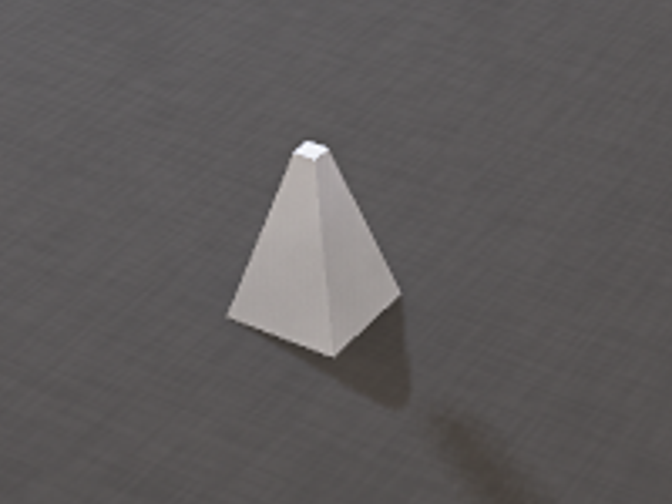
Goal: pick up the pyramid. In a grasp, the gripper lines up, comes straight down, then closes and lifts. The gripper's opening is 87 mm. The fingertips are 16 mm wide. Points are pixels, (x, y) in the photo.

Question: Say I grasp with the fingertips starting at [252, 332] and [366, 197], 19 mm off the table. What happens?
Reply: It's held firmly, and lifts cleanly.
